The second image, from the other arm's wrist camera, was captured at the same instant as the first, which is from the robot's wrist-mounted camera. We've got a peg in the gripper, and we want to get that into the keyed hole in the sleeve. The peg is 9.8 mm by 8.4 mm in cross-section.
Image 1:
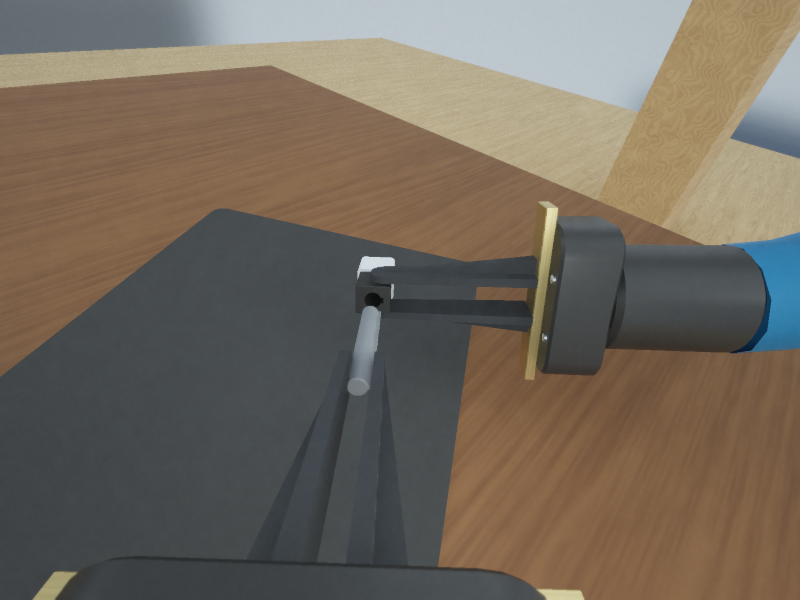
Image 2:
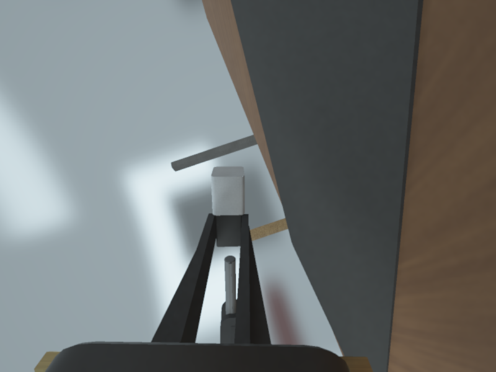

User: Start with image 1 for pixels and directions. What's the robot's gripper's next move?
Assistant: It's lined up and straight, so slide it straight in.
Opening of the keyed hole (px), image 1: (372, 300)
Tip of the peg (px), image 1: (370, 312)
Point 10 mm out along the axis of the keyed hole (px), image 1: (371, 307)
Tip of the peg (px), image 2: (230, 258)
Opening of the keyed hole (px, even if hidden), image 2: (229, 239)
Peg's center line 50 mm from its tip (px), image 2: (231, 311)
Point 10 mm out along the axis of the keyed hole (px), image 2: (229, 251)
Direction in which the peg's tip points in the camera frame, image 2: [0.01, -0.94, -0.34]
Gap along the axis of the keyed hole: 16.2 mm
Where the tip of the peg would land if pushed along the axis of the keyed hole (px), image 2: (229, 239)
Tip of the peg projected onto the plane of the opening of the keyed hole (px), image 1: (372, 300)
